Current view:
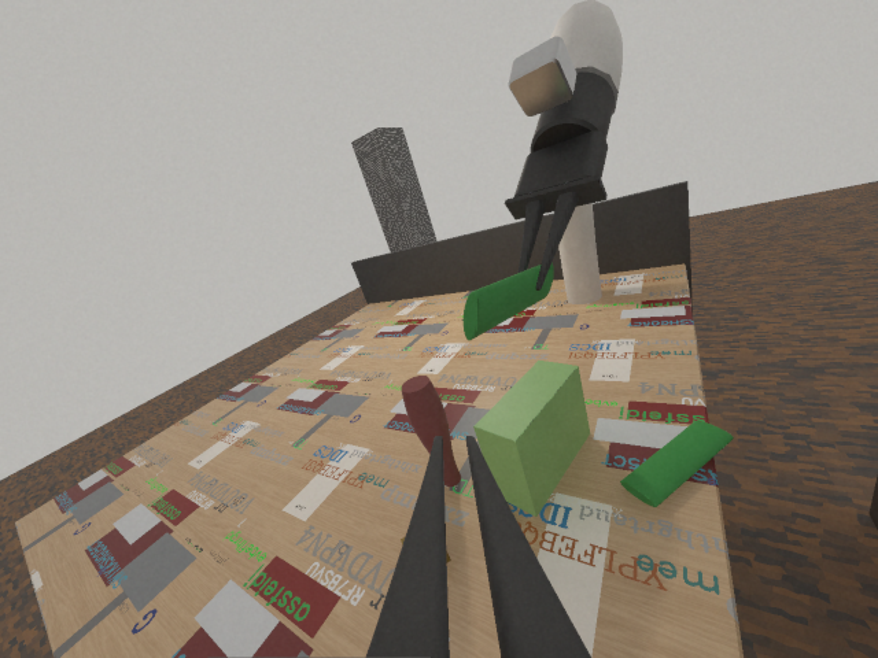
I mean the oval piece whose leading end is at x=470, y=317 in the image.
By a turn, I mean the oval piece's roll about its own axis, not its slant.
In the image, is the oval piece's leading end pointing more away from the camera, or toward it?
toward
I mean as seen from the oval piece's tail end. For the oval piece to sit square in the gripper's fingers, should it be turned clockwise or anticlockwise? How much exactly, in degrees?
clockwise, 19 degrees
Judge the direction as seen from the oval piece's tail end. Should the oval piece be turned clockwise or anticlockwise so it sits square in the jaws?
clockwise
